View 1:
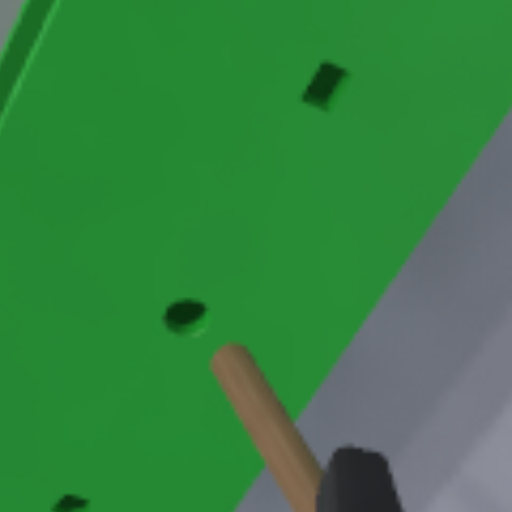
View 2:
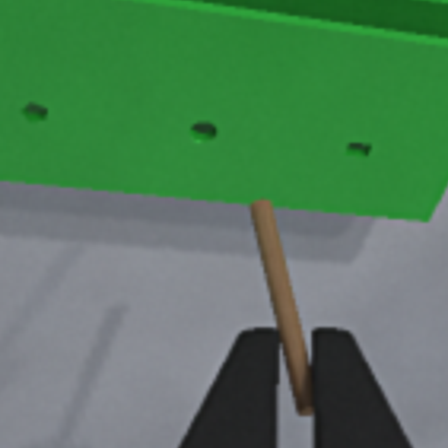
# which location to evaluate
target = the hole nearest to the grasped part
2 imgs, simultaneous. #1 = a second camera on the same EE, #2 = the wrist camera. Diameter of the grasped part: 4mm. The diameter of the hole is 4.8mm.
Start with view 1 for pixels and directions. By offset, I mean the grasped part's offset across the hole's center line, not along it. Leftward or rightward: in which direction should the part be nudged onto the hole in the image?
Leftward
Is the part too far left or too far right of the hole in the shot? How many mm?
Right, 3.6 mm
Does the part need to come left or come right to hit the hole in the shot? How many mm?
Left, 3.6 mm
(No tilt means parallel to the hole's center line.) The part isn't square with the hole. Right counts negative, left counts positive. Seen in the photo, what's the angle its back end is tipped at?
-12°
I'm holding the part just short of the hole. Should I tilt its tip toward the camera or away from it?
Toward the camera.
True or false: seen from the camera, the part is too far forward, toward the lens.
True
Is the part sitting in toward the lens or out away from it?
in
